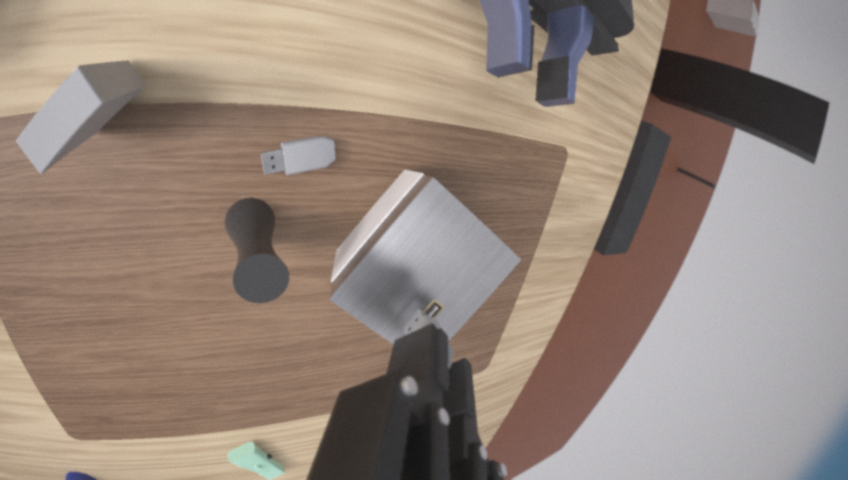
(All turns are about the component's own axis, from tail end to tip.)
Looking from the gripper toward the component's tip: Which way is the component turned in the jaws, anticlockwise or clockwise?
anticlockwise

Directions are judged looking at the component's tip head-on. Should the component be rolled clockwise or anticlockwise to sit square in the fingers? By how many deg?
anticlockwise, 19°

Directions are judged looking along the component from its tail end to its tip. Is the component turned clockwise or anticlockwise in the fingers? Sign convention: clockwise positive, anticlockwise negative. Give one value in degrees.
-19
